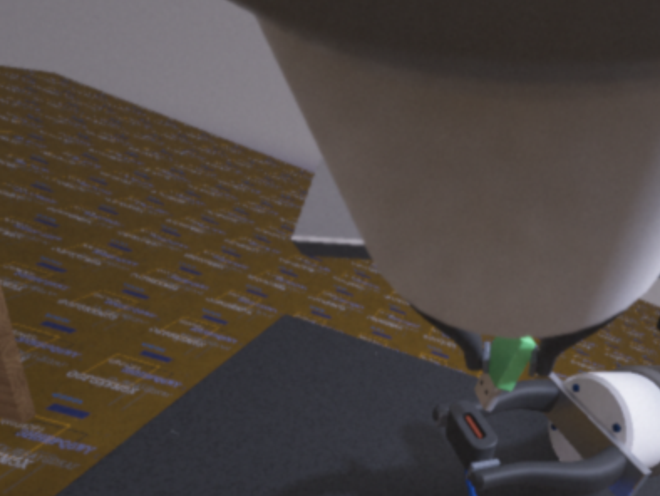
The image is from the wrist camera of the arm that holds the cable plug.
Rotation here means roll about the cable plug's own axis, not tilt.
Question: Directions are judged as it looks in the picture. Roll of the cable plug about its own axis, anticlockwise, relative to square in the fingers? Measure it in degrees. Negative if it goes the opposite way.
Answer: 24
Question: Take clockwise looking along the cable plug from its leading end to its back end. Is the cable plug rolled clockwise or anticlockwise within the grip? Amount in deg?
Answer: Clockwise, 24 degrees
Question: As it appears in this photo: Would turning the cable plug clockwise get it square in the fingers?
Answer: Yes
